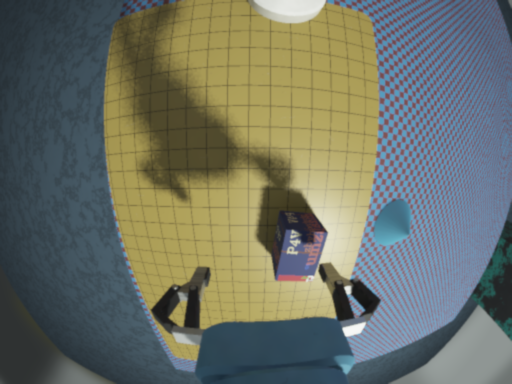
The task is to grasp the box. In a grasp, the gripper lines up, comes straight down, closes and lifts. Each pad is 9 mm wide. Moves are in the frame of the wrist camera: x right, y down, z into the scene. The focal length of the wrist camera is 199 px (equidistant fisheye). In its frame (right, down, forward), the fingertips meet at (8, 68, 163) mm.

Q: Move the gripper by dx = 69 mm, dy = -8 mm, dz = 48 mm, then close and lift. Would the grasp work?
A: No
